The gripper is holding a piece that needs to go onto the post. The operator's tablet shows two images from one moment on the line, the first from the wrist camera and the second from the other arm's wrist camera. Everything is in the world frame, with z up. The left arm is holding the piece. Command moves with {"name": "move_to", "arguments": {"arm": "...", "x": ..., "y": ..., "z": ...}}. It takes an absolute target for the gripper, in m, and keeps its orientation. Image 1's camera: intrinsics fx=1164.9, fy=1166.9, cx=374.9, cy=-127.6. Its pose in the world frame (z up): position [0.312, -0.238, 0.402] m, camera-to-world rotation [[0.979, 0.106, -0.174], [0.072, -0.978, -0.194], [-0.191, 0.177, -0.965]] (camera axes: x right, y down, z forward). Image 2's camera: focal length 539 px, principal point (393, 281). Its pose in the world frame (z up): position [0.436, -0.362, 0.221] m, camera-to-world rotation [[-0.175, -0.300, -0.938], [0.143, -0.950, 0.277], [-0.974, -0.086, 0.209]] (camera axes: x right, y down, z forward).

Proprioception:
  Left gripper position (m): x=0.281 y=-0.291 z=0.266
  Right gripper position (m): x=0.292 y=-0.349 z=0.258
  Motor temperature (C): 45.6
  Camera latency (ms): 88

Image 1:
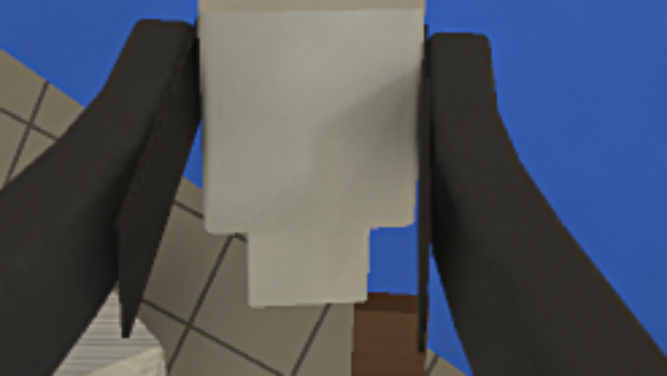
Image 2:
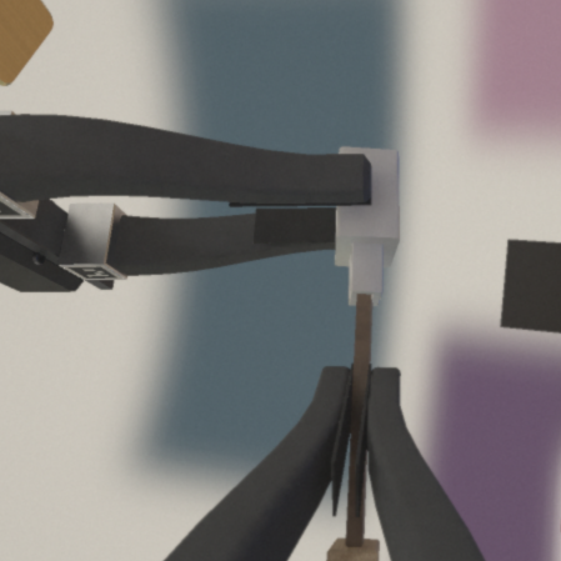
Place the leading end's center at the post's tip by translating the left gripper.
{"name": "move_to", "arguments": {"arm": "left", "x": 0.292, "y": -0.294, "z": 0.263}}
